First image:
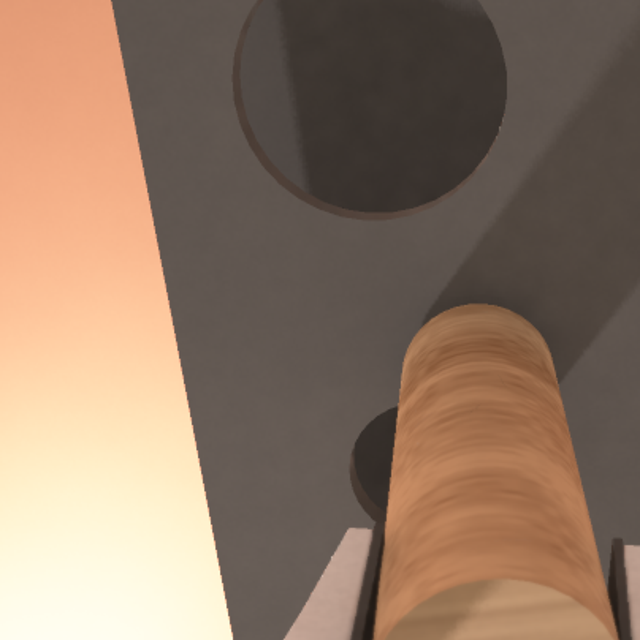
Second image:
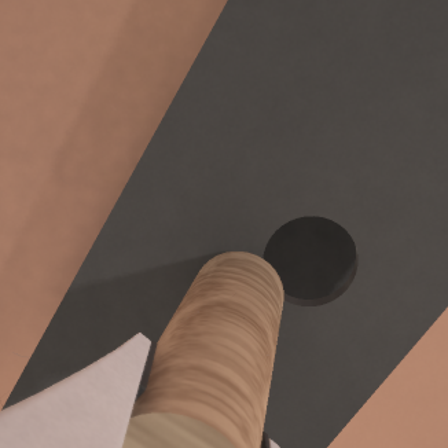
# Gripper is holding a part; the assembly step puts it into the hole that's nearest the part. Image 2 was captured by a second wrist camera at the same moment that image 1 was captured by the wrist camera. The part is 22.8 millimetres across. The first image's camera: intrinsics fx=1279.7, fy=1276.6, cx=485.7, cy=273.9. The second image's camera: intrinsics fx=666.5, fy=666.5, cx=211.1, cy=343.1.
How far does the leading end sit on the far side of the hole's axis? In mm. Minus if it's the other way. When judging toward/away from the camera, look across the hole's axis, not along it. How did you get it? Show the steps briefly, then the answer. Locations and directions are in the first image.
The first image: leading end at (478, 376), hole at (423, 472)
The second image: leading end at (238, 295), hole at (309, 262)
Let g be the gap along the axis, d the offset away from the first image's camera, and s the offset to the right in the first image
s ≈ 5.8 mm
In the first image it looks -15.5 mm out along the axis: 0.42 g + 0.91 d - 0.03 s = -15.5
In the second image it looks 5.9 mm out along the axis: 0.31 g - 0.52 d - 0.8 s = 5.9
Solving: g = 3.2 mm, d = -18.3 mm
=> -18.3

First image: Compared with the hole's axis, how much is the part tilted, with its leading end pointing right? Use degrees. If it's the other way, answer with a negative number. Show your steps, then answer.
Leading end at (478, 376)
50 mm back along its center line: (487, 527)
If it were straight, that would be at (459, 528)
The difference has a component of 27.6 px right
At about 8.9 px/mm, that's 27.6 / 8.9 = 3.1 mm
Its rear end leans asin(3.1 / 50) = 4° that way, so its leading end points left
=> -4

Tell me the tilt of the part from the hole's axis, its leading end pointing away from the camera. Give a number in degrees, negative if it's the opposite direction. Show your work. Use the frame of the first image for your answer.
If it were straight, the part would be seen about 20° from end-on
It's seen about 20° from end-on
Its rear end leans 20 - 20 = 0°
=> 0

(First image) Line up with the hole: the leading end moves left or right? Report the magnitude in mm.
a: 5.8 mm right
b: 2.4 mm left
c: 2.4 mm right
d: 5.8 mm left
d
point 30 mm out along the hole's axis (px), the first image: (405, 565)
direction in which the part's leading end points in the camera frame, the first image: [-0.03, -0.26, 0.96]
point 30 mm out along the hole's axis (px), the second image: (315, 307)
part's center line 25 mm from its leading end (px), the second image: (224, 332)
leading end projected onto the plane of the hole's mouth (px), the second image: (238, 291)
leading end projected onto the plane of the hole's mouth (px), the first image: (479, 369)

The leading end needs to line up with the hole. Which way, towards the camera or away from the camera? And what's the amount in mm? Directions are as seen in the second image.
8.2 mm towards
